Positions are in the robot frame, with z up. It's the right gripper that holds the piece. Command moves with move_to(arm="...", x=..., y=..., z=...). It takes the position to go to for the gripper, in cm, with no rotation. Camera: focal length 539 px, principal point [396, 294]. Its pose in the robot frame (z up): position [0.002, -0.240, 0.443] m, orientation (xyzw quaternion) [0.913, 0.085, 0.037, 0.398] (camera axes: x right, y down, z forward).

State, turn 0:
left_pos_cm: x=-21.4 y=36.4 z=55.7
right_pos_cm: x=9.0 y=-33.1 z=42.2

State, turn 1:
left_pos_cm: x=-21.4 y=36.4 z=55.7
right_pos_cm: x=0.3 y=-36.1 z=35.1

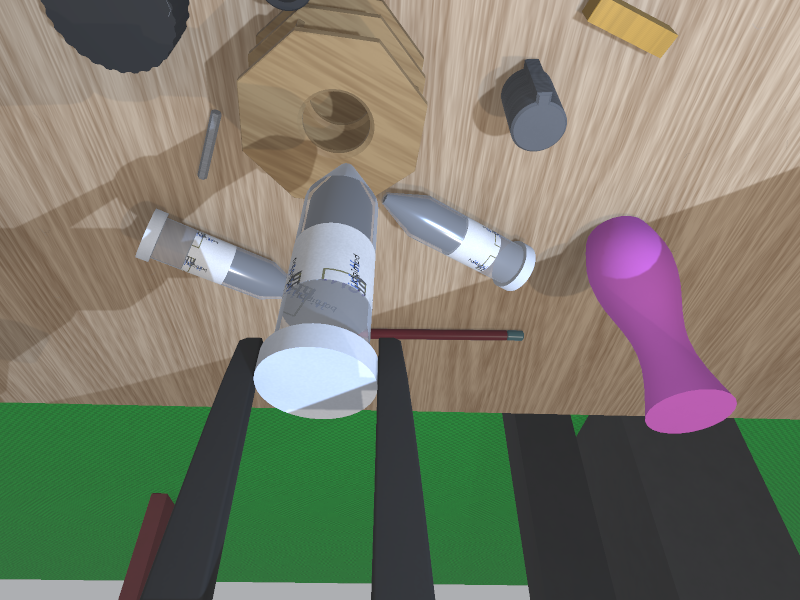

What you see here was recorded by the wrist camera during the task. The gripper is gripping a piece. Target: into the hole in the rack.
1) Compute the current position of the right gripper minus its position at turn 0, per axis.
x=-8.7 y=-3.0 z=-7.1

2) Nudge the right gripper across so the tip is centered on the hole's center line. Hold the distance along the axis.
move_to(arm="right", x=-0.4, y=-36.4, z=35.1)
